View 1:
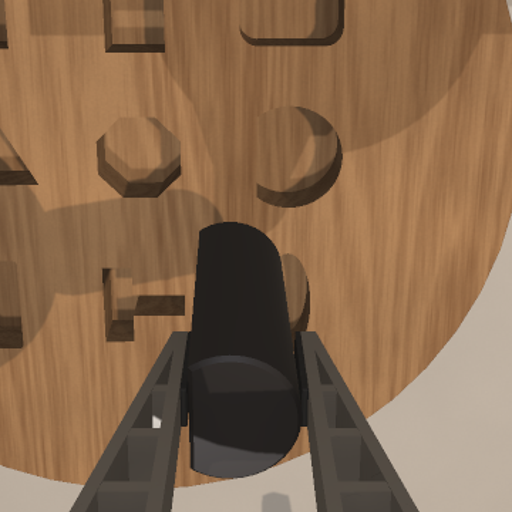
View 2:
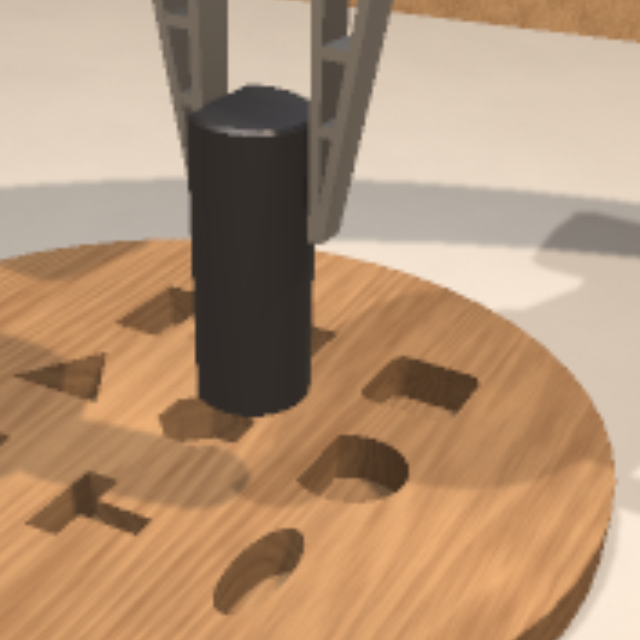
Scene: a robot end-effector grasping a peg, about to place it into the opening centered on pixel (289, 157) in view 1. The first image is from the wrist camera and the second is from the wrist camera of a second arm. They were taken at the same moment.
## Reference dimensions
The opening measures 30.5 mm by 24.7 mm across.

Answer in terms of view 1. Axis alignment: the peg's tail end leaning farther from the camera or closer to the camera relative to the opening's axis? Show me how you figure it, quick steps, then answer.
Tip at (229, 268)
50 mm back along its center line: (230, 374)
If it were straight, that would be at (227, 369)
The difference has a component of 5.8 px farther from the camera
At about 4.37 px/mm, that's 5.8 / 4.37 = 1.3 mm
Its tail end leans asin(1.3 / 50) = 1° that way, so its tip points closer to the camera
=> farther
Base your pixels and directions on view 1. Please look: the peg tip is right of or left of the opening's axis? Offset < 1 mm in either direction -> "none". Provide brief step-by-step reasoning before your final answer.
Tip at (229, 268), opening at (289, 157)
Gap along the axis ≈ 30.3 mm
Pushed straight in, it lands at (231, 226)
Its miss has a component of 63.3 px left
Scale that way ≈ 3.44 px/mm
Offset = 63.3 / 3.44 = 18.4 mm
=> left
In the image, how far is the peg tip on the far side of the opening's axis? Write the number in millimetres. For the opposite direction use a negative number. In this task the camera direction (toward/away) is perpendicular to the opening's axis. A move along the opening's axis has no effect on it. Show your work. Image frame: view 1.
View 1: tip at (229, 268), opening at (289, 157)
View 2: tip at (251, 386), opening at (350, 467)
Let g be the gap along the axis, d the offset away from view 1's camera, and s the offset to the right in view 1
s ≈ -18.4 mm
In view 1 it looks 25.1 mm out along the axis: 0.29 g + 0.95 d + 0.13 s = 25.1
In view 2 it looks 17.5 mm out along the axis: 0.81 g - 0.55 d - 0.2 s = 17.5
Solving: g = 30.4 mm, d = 19.7 mm
=> 19.7
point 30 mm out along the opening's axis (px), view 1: (296, 191)
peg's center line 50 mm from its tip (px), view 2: (250, 181)
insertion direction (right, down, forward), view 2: [-0.09, 0.79, 0.60]
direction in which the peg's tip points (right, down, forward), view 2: [-0.09, 0.78, 0.62]
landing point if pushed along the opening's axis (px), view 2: (252, 489)
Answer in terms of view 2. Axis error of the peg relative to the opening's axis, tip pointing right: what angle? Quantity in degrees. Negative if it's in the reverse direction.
0
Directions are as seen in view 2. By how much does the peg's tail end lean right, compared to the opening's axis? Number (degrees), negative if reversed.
0
